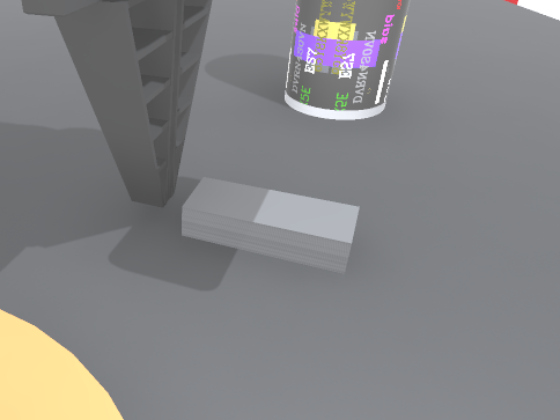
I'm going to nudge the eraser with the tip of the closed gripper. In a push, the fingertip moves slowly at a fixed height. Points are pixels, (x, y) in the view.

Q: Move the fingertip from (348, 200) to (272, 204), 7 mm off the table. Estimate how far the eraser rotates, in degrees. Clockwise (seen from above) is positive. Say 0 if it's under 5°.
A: 0
